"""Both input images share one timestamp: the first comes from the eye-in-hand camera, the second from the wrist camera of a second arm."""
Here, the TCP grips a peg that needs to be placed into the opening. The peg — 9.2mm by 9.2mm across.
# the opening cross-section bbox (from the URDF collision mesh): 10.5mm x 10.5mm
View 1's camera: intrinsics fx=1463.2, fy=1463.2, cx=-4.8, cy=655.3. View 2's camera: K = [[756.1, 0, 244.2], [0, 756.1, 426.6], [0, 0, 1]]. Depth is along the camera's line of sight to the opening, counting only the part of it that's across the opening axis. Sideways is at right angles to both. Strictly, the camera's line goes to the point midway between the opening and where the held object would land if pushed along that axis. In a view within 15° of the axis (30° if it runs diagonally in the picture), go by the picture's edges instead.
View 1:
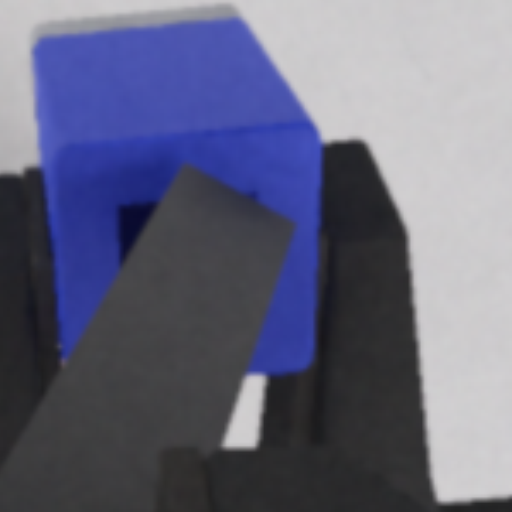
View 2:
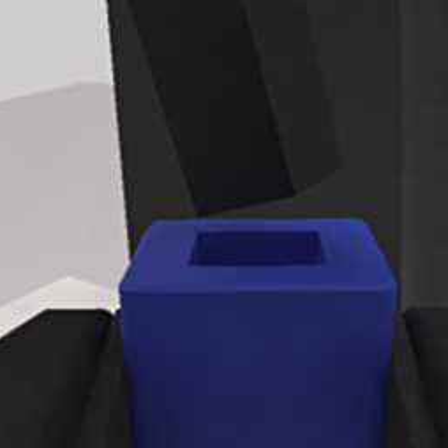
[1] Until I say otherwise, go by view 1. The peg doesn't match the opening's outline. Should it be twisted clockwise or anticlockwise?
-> anticlockwise

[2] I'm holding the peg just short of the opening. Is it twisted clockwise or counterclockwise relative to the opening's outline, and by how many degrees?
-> Clockwise, 28.9 degrees.

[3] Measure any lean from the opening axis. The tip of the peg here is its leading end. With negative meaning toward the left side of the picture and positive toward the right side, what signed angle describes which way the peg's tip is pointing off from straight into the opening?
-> +14.5°

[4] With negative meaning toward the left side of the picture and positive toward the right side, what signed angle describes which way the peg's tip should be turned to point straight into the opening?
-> -14.5°

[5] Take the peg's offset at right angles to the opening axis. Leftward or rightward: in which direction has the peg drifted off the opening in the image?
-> Rightward

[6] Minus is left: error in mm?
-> 2 mm

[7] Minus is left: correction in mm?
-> -2 mm

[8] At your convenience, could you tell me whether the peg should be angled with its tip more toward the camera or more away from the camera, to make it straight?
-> Toward

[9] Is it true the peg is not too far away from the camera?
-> Yes

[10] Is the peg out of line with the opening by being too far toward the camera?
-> Yes
